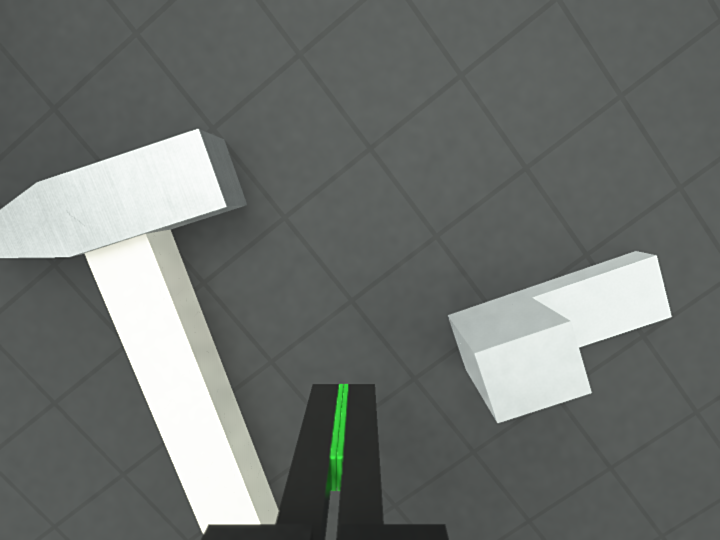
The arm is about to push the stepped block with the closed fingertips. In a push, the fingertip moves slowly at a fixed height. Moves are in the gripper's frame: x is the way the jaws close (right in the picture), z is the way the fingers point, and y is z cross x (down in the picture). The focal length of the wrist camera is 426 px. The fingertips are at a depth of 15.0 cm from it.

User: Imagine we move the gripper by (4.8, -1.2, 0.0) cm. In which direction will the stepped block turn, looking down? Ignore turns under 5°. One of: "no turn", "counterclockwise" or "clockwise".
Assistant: no turn
